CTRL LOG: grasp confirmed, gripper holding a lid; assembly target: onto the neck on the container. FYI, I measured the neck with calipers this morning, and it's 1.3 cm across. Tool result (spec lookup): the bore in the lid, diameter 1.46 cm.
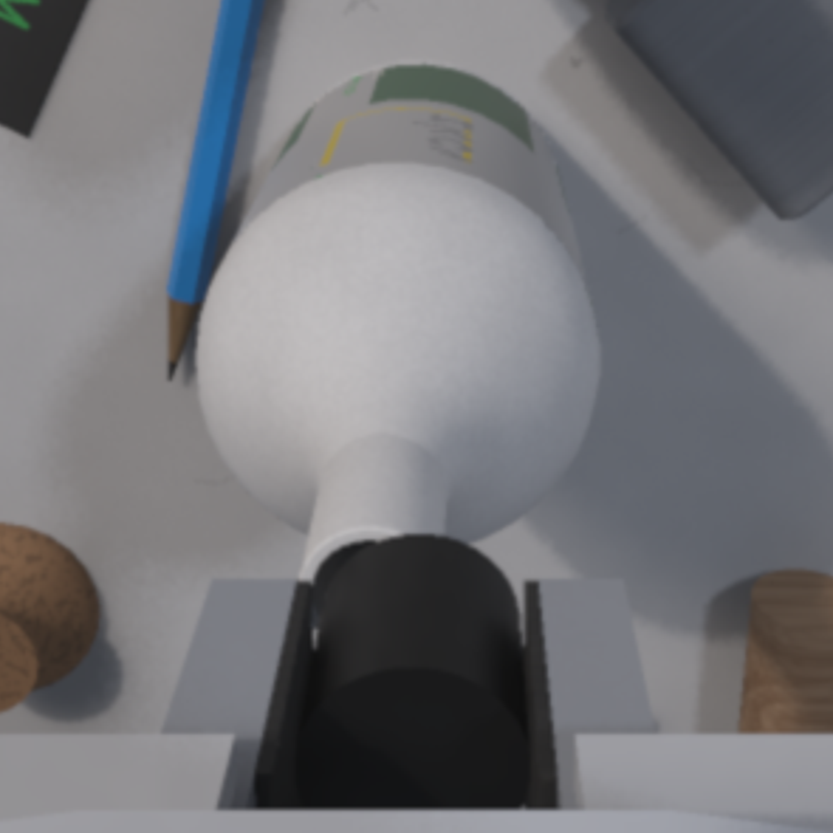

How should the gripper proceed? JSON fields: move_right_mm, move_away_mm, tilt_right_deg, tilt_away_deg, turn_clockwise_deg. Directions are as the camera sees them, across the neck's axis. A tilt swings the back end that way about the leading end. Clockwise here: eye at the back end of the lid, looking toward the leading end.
{"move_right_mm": -4.7, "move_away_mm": -1.7, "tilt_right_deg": 0, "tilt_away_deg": 1, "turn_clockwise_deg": 0}
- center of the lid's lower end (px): [420, 621]
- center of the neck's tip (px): [370, 592]
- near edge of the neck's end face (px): [375, 528]
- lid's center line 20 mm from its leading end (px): [412, 769]
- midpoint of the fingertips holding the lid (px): [418, 679]
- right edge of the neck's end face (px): [442, 598]
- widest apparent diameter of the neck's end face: 145 px
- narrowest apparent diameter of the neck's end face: 127 px
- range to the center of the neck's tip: 12.8 cm
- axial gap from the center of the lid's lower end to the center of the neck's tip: 1.2 mm
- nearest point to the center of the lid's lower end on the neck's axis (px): [369, 599]
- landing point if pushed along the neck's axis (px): [421, 613]
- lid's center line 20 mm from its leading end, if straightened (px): [412, 771]
